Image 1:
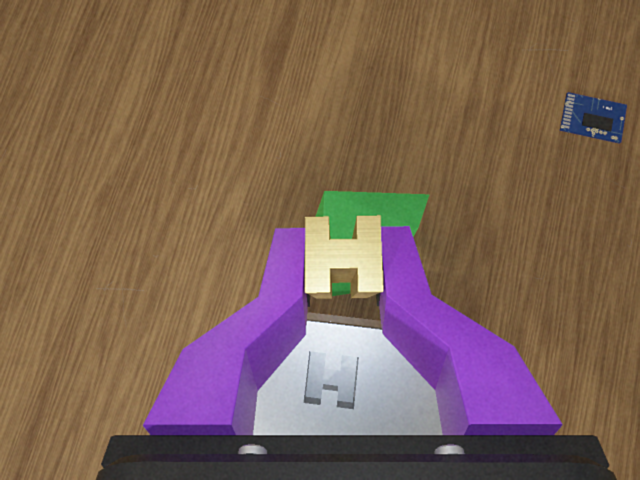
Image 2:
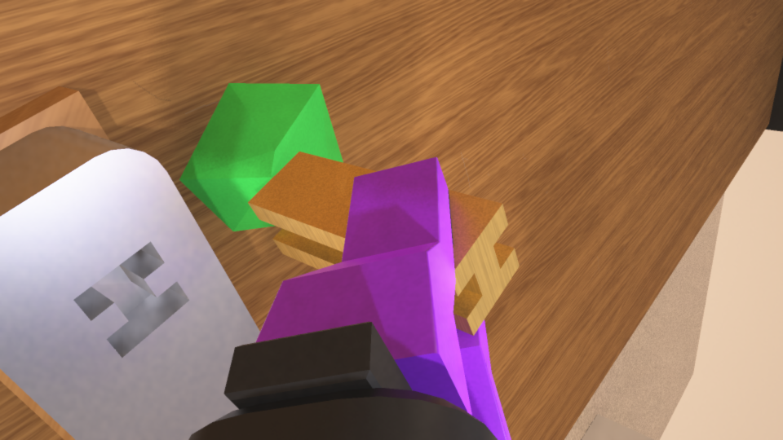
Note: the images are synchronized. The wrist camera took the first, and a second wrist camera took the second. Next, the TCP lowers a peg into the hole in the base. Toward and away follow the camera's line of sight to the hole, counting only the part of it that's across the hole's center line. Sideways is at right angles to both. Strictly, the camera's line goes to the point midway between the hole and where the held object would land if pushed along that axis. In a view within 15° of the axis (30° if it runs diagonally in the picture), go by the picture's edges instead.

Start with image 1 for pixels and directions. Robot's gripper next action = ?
Turn the peg 7.1 degrees clockwise, as seen from its tail end. Shift the peg 4.0 mm left and 41.0 mm down in the image. Then slide it straight in.
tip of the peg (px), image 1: [341, 273]
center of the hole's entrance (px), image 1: [331, 379]
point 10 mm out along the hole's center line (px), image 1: [330, 384]
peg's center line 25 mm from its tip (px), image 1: [341, 266]
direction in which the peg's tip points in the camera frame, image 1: [0.04, 0.16, 0.99]
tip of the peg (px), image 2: [290, 203]
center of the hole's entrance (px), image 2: [136, 300]
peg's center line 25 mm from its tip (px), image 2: [362, 227]
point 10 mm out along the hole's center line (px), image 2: [158, 314]
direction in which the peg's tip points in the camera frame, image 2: [-0.76, -0.24, 0.61]
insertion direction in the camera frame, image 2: [-0.76, -0.24, 0.61]
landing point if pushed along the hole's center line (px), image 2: [264, 194]
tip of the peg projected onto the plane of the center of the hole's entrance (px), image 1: [340, 275]
